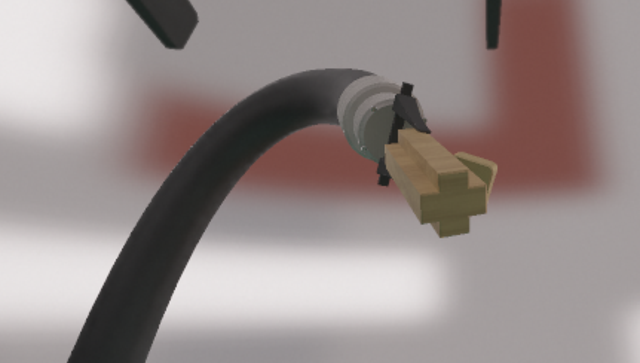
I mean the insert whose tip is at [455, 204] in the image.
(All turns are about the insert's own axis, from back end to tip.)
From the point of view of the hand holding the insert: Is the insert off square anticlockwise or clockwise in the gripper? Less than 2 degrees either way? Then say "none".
clockwise
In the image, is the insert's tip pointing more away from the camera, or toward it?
toward
